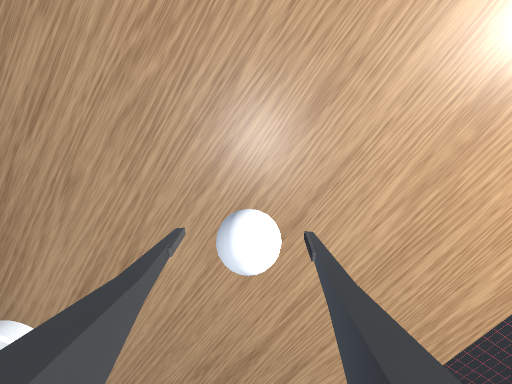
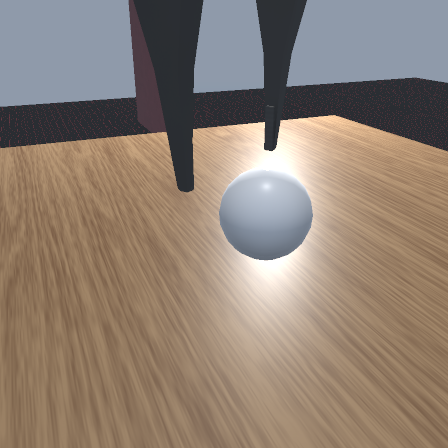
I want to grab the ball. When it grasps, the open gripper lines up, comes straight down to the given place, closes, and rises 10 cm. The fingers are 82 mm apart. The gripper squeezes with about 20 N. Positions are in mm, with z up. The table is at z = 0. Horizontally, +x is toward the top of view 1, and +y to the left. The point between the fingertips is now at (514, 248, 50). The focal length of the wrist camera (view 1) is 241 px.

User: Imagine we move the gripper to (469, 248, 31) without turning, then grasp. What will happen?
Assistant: It slips out as the fingers close.

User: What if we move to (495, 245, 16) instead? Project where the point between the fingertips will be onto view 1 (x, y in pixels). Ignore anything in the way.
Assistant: (250, 234)

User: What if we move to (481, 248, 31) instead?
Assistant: (246, 258)

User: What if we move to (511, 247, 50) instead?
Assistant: (245, 236)

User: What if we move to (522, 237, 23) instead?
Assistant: (260, 207)
